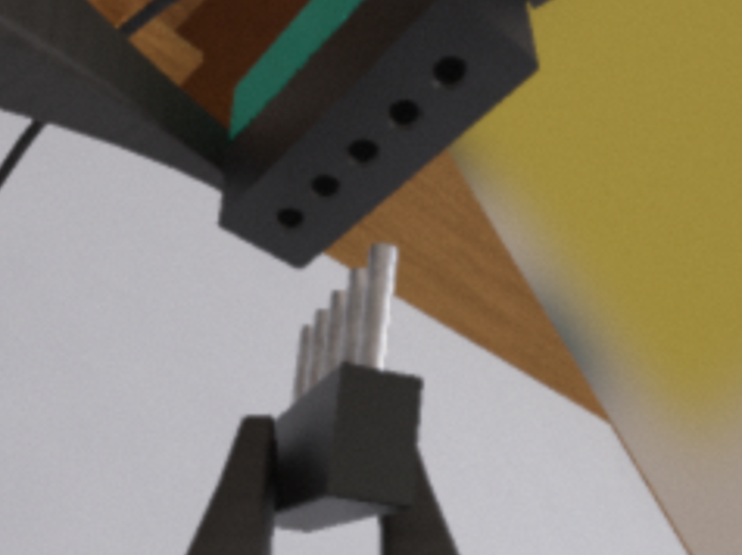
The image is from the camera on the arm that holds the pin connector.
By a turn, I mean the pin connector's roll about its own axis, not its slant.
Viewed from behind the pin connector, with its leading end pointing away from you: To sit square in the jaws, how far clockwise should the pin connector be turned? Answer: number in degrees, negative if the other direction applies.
-17
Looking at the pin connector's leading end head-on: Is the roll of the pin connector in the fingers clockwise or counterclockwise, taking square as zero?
Counterclockwise
